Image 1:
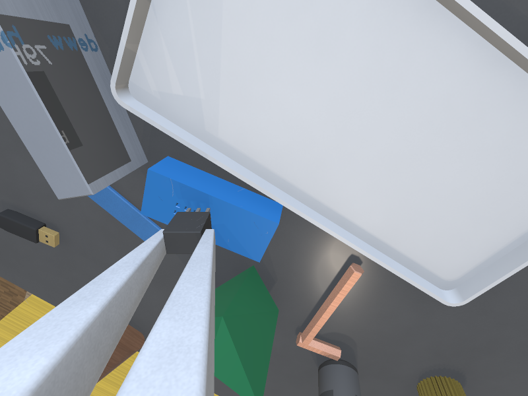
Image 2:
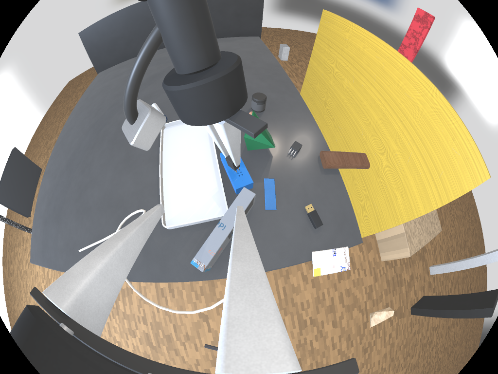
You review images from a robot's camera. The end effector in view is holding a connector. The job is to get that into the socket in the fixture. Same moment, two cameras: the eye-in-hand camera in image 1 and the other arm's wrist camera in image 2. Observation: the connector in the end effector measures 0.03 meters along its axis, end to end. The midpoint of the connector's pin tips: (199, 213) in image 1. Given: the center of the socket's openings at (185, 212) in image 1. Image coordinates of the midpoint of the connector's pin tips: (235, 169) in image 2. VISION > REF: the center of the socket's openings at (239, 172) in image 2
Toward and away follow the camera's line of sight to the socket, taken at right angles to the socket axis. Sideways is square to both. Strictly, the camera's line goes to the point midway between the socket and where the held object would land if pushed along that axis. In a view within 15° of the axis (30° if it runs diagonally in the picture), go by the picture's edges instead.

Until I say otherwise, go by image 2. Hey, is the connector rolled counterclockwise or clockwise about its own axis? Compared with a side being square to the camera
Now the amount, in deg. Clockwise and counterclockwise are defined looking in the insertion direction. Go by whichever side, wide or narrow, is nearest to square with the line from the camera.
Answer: Hard to tell from this view: probably between 14° counterclockwise and 51° counterclockwise. A closer look or another angle would help.
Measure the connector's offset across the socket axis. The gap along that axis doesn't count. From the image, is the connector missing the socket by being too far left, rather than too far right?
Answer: Yes
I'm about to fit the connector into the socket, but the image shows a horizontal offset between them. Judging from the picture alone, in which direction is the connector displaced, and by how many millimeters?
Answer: Left, 6.5 mm.
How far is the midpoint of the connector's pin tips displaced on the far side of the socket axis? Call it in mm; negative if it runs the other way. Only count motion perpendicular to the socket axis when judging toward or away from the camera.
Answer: 5.7
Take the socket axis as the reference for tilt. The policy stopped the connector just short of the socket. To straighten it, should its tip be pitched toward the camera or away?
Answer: Its tip should be pitched away from the camera.
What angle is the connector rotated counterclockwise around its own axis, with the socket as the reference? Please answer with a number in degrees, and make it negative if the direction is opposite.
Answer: 22
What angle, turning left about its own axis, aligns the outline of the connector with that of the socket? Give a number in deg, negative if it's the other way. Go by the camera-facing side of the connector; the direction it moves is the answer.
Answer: 22
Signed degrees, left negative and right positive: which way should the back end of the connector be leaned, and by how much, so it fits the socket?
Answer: +9°
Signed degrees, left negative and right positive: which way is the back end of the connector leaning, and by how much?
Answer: -9°
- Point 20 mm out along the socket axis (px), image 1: (167, 233)
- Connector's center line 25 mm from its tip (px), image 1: (186, 237)
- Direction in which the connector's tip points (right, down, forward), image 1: [0.00, -0.39, 0.92]
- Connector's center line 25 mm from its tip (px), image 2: (232, 160)
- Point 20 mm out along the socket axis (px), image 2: (239, 166)
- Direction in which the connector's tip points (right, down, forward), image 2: [0.13, 0.45, 0.88]
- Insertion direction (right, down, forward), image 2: [-0.04, 0.41, 0.91]
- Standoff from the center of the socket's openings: 1.3 mm
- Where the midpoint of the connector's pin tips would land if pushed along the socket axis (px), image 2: (235, 169)
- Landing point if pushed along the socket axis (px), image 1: (200, 212)
